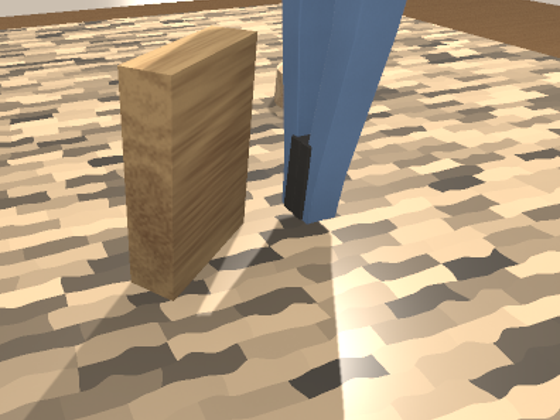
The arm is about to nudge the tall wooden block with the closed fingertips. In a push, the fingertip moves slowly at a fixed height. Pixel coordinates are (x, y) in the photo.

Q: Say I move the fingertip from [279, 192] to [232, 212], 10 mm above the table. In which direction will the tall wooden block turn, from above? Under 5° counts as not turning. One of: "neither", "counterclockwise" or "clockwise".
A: neither

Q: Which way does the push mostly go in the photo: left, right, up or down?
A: left
